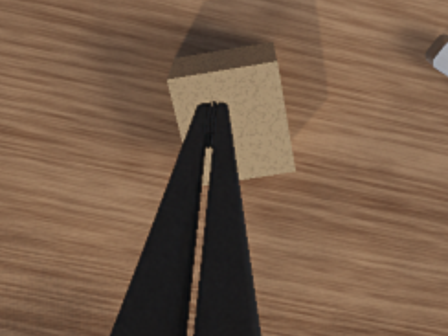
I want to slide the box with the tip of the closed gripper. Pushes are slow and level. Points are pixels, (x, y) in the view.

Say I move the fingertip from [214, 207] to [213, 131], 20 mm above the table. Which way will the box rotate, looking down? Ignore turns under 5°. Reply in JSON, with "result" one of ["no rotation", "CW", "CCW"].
{"result": "CW"}
